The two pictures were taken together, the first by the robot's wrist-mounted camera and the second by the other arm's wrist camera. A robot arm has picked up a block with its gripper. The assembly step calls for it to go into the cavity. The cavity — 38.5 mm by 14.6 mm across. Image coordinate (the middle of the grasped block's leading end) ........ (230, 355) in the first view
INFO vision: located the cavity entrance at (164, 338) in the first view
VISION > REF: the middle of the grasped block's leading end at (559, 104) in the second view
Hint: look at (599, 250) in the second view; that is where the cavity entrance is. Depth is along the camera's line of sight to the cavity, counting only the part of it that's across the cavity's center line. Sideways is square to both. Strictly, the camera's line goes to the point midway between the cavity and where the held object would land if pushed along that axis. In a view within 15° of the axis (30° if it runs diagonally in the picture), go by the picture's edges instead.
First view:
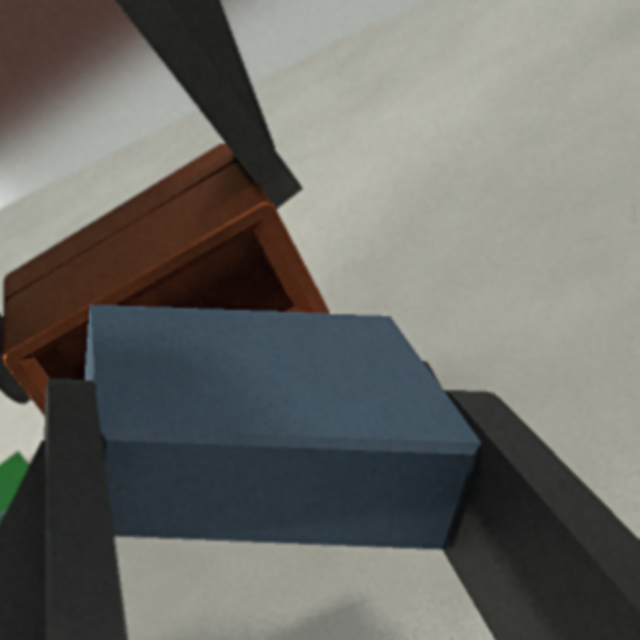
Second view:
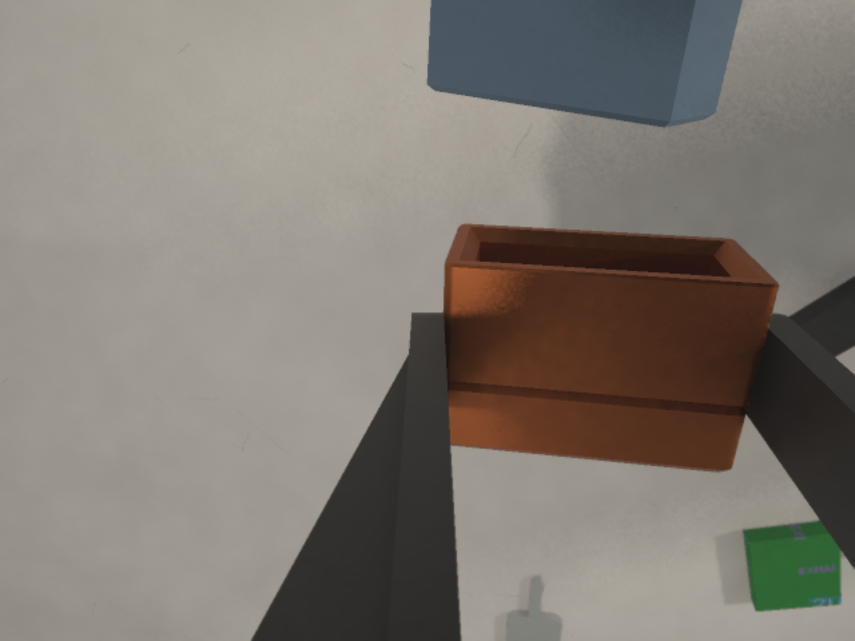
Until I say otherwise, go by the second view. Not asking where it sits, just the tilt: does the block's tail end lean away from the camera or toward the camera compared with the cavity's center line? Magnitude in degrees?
Toward, 1.5°
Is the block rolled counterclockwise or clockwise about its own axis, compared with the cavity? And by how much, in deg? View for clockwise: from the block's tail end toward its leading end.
Clockwise, 34.4°
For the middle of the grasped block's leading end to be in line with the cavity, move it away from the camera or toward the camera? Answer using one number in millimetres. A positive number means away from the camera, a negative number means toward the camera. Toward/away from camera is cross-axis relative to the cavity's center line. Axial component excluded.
5.5
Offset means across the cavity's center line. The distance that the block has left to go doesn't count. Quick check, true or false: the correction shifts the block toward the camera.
False
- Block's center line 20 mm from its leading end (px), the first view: (259, 438)
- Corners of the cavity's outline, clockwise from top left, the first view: (34, 363), (257, 236), (298, 311), (82, 428)
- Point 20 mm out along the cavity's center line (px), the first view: (186, 404)
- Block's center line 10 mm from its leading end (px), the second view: (570, 24)
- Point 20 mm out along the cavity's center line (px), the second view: (617, 117)
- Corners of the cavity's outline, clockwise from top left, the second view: (480, 230), (716, 243), (742, 273), (473, 256)
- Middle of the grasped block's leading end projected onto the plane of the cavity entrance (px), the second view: (544, 255)
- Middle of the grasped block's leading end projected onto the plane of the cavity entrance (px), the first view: (200, 286)
